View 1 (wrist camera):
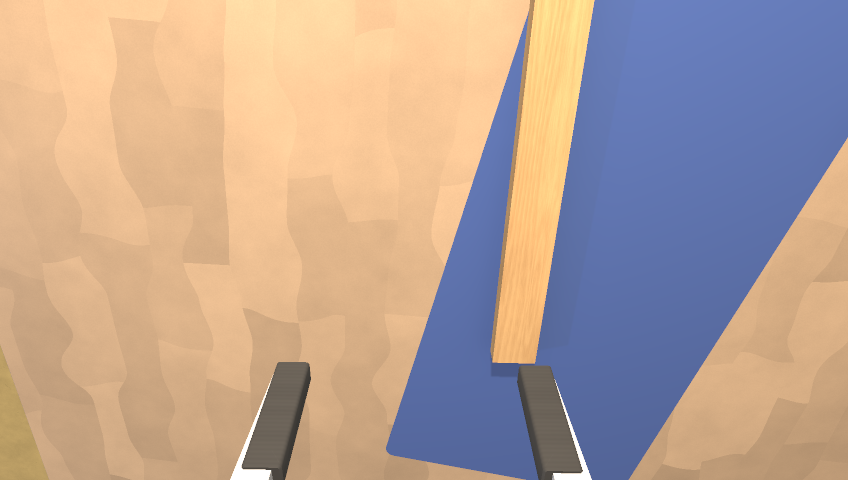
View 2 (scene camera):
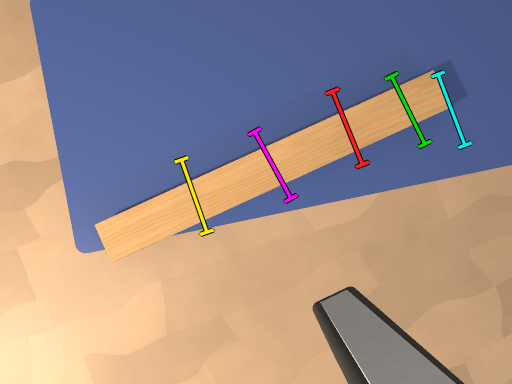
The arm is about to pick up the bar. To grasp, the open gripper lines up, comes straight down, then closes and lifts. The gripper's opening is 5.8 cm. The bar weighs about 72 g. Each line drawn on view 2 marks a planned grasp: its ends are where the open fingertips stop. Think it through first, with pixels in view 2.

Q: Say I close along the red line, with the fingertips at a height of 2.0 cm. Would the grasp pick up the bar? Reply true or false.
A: Open fingertips: (332, 91) and (362, 164)
Way in: clear.
Between the pads: nothing. They close 0.6 cm short of it.
Answer: false
